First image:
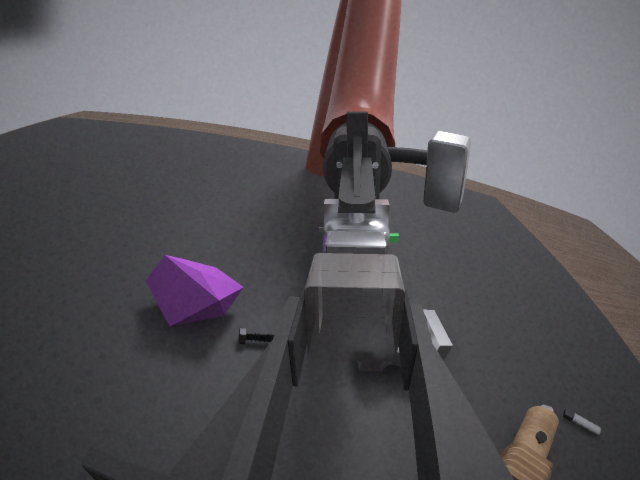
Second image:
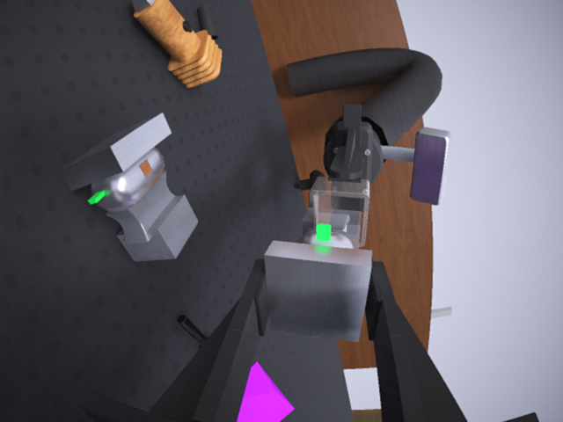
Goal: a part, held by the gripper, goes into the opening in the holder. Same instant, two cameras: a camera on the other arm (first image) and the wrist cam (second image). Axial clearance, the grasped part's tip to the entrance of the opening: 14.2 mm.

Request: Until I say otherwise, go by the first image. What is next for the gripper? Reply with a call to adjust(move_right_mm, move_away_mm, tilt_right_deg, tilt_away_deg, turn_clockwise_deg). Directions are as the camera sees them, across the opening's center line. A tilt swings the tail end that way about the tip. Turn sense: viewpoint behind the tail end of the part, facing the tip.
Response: adjust(0.0, -0.1, 0, 0, 0)
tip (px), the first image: (355, 272)
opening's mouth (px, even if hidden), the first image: (354, 289)
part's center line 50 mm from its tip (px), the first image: (356, 230)
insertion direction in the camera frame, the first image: [-0.11, 0.40, -0.91]
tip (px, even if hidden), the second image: (334, 231)
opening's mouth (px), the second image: (337, 219)
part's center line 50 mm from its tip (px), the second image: (316, 296)
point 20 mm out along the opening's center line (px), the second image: (333, 237)
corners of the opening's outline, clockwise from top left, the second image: (314, 195), (363, 199), (359, 242), (313, 238)
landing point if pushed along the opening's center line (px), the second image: (337, 219)
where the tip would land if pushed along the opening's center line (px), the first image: (354, 289)
